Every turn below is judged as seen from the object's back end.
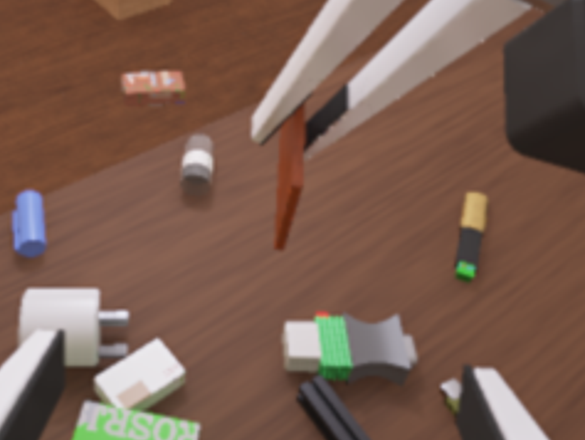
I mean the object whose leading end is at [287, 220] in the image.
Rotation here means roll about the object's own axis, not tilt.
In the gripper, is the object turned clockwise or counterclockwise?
clockwise
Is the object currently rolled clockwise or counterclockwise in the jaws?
clockwise
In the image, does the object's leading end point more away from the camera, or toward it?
toward
